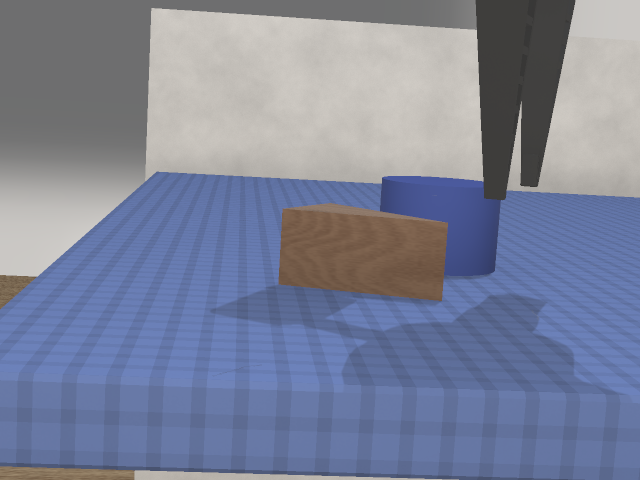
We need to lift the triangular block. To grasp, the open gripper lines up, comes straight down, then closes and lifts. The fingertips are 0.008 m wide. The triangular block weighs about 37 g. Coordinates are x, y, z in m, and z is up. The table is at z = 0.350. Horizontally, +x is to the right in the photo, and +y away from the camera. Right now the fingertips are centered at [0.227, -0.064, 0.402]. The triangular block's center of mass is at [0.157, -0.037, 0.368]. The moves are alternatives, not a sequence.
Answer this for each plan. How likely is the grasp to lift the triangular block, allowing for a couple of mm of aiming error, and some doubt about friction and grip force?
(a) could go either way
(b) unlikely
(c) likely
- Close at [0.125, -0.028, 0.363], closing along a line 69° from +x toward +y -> b
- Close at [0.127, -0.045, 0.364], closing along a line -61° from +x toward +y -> a
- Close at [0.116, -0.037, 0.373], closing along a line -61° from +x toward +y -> b
